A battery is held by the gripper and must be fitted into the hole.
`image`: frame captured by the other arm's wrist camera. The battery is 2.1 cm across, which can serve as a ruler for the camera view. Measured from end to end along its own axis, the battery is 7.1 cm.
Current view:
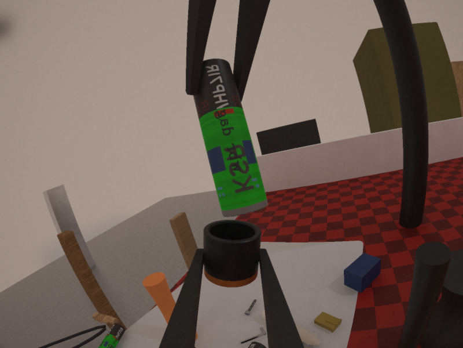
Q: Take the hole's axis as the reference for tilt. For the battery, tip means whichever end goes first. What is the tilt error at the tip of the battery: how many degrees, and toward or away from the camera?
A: 10.4° toward the camera
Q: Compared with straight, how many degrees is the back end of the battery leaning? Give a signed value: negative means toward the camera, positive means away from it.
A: +10.4°
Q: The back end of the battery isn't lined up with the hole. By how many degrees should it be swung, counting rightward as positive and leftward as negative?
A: +16.8°
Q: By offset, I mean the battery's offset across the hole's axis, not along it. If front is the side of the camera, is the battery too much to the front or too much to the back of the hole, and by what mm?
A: Too much to the front, 2.5 mm.
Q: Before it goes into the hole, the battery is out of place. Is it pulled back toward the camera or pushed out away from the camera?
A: Pulled back
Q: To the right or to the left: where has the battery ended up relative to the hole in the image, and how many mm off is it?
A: To the right, 5.7 mm
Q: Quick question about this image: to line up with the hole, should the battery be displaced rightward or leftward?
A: It should be displaced leftward.
